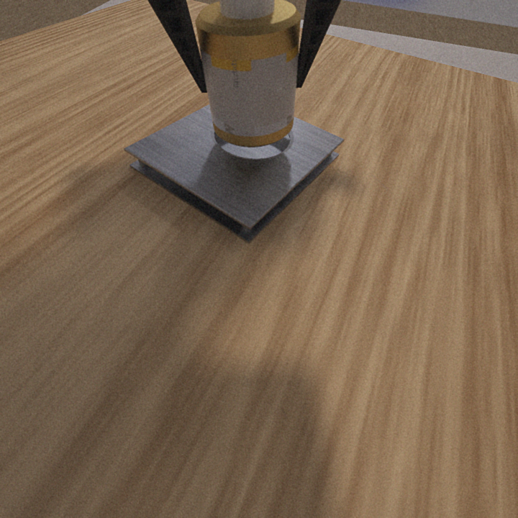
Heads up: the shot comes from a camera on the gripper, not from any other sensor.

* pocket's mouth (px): (252, 133)
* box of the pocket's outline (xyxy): [214, 114, 290, 157]
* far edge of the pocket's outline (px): (253, 114)
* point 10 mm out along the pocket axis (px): (253, 116)
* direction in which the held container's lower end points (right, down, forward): [0.03, 0.57, 0.82]
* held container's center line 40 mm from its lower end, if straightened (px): (259, 30)
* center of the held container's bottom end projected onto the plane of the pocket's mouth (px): (252, 142)
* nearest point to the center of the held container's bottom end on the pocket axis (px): (253, 118)
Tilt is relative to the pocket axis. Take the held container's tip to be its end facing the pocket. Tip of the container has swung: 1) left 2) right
2
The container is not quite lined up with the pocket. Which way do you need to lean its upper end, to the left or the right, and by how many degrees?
To the right, 6°
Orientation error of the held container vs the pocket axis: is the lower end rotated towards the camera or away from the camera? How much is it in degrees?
0 degrees
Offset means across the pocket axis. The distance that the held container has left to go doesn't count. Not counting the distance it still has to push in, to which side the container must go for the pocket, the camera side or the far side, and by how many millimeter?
To the far side, 8.0 mm.
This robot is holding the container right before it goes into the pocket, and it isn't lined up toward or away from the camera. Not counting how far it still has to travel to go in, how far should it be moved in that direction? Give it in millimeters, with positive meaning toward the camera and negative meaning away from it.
-8.0 mm
